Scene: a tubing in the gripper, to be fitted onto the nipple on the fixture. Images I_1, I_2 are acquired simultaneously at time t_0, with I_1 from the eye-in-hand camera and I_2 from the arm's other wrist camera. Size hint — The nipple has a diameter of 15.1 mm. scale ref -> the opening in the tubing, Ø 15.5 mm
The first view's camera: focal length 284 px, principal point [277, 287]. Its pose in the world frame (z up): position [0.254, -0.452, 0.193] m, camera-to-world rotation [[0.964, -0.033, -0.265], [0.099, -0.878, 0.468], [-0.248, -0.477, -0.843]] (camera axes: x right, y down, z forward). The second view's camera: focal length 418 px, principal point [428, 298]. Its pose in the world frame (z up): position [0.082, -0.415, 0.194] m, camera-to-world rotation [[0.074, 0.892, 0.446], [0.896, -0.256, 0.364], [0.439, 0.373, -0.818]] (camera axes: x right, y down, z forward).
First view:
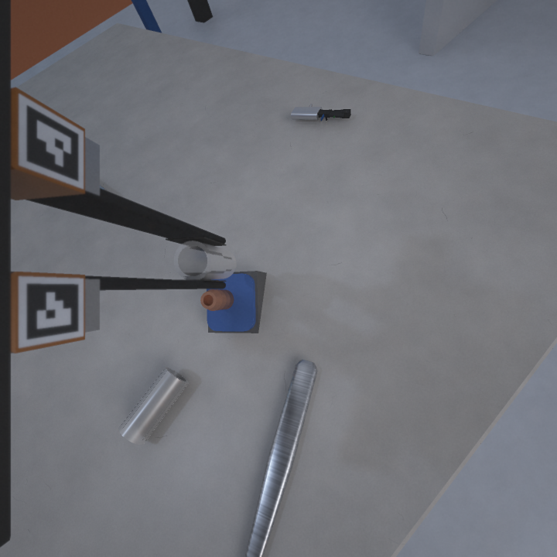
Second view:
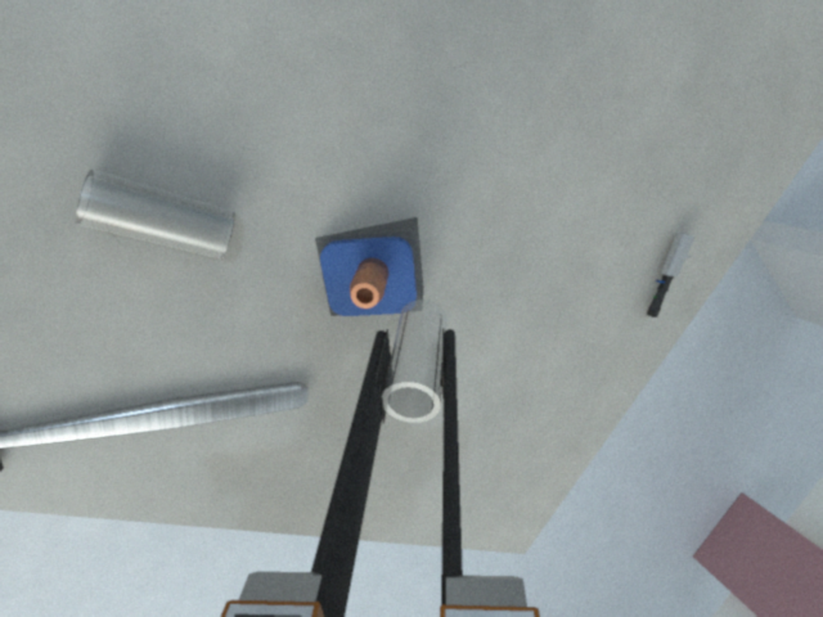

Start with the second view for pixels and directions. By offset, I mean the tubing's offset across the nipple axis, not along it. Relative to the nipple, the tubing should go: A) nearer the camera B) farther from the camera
A
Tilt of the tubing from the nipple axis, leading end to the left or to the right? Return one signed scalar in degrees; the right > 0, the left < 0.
2
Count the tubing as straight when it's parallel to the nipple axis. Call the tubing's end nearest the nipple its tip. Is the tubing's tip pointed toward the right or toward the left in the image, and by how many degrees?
Toward the right, 2°
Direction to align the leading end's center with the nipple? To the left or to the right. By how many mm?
26.1 mm left
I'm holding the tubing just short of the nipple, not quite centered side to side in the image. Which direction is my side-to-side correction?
Leftward.
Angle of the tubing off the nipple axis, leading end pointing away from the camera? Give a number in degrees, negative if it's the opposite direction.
-9
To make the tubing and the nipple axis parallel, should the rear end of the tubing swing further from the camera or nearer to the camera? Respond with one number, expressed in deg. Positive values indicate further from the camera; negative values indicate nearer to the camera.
-9
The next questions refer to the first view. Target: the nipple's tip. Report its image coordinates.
[208, 300]
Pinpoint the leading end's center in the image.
[221, 263]
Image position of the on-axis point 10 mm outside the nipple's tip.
[200, 300]
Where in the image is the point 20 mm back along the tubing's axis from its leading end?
[211, 262]
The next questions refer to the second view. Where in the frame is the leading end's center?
[423, 318]
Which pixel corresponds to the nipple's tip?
[364, 296]
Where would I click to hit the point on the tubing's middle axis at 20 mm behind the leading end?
[418, 350]
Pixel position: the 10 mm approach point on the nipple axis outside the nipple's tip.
[361, 307]
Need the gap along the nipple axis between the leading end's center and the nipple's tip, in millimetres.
1.7
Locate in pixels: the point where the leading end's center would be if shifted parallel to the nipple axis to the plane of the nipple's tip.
[423, 316]
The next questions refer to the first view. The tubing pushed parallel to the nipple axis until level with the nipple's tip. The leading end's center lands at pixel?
[222, 264]
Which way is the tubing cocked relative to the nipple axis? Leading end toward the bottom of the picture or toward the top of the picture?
up
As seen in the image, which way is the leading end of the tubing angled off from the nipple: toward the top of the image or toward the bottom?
top
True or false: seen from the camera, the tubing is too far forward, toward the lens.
True
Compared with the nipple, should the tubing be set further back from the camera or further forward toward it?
Further back
